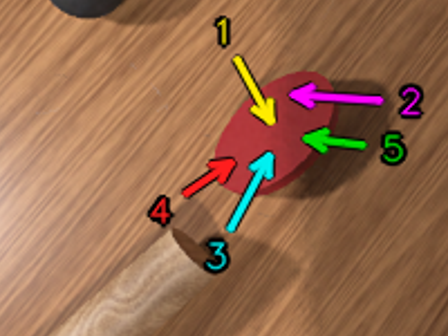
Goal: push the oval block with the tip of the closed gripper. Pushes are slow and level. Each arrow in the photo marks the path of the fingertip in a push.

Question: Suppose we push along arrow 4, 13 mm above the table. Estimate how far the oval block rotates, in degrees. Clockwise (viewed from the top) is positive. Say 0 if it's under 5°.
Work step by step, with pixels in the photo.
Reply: The push goes from (186, 193) to (231, 162).
In the photo, it goes mostly right.
The center of mass is at (278, 134).
The push's line passes through the center of mass.
Pushing right, through the center of mass, slides it with almost no turn.
Answer: 0
